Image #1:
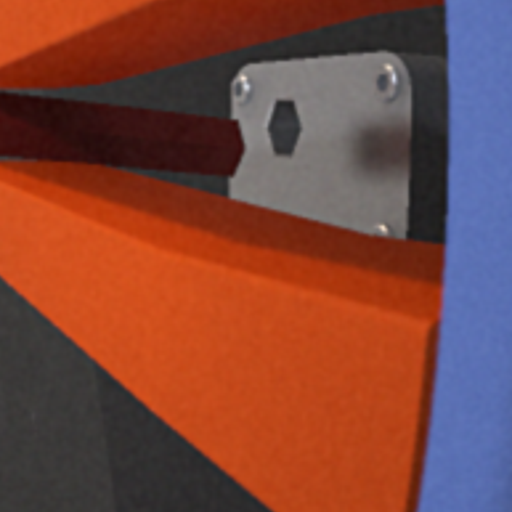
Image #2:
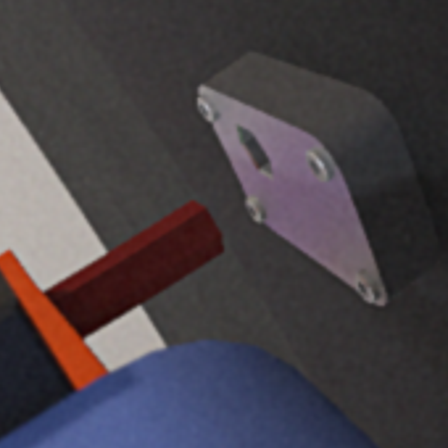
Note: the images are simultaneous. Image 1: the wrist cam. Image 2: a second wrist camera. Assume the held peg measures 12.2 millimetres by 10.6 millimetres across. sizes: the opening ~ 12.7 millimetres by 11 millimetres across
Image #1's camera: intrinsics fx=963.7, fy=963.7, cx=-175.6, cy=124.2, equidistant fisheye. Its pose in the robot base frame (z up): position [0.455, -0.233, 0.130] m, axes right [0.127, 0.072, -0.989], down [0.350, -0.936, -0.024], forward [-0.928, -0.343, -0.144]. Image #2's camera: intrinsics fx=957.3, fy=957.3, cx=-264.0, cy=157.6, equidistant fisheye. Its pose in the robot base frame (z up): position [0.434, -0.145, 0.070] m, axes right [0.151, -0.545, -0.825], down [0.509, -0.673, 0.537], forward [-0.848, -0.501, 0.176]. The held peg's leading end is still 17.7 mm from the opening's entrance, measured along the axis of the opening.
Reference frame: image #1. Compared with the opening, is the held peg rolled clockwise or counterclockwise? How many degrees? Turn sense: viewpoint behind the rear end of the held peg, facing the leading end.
0°
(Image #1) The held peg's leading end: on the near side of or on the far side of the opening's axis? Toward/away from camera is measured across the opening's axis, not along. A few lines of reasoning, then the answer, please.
Image #1: leading end at [226, 148], opening at [282, 127]
Image #2: leading end at [208, 225], opening at [255, 152]
Let g be the gap along the axis, d the offset away from image #1's camera, and s the offset downward in image #1
s ≈ 4.2 mm
In image #1 it looks 10.5 mm out along the axis: 0.81 g + 0.58 d - 0.01 s = 10.5
In image #2 it looks 6.7 mm across the axis (down is positive): -0.45 d + 0.89 s = 6.7
Solving: g = 17.7 mm, d = -6.6 mm
=> near side
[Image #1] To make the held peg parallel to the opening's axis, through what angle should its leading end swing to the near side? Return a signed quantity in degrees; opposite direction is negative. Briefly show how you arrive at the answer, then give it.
If it were straight, the held peg would be seen about 58° from end-on
It's seen about 54° from end-on
Its rear end leans 58 - 54 = 4° to the near side, so its leading end points to the far side
=> 4
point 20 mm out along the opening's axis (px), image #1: [199, 125]
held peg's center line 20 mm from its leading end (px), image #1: [137, 138]
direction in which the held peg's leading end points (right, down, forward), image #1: [0.97, 0.09, 0.21]
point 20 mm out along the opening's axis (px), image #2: [177, 205]
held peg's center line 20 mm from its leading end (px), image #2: [125, 277]
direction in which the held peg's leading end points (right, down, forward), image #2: [0.86, -0.50, -0.09]
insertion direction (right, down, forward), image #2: [0.82, -0.54, -0.18]
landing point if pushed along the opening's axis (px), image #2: [277, 177]
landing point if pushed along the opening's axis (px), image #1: [300, 149]
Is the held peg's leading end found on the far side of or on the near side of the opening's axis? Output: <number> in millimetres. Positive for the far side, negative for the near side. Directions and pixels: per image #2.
-3.9
